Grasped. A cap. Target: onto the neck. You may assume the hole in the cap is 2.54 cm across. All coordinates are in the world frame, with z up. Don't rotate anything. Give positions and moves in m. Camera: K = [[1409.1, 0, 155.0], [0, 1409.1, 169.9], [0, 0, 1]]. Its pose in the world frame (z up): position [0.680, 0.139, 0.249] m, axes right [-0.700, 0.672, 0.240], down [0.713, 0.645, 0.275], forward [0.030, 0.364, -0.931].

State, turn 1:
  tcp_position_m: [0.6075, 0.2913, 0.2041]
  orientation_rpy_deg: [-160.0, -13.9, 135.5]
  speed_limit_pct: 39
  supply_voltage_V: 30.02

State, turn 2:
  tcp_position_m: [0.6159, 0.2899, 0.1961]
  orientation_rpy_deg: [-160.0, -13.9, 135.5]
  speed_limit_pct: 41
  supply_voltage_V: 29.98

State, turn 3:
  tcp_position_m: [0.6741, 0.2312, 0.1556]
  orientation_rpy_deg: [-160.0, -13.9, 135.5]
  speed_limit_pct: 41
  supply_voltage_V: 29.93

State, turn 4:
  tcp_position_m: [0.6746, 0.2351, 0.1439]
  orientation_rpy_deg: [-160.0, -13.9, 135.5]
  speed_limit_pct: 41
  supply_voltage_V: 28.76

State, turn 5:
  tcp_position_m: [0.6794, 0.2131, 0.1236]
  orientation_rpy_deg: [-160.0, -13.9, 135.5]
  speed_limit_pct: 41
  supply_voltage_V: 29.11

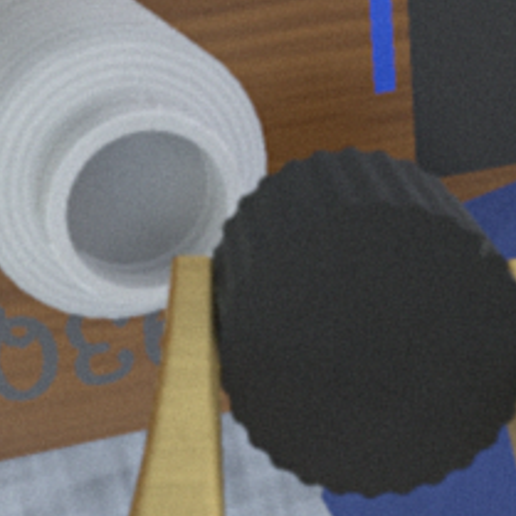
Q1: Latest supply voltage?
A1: 29.11 V
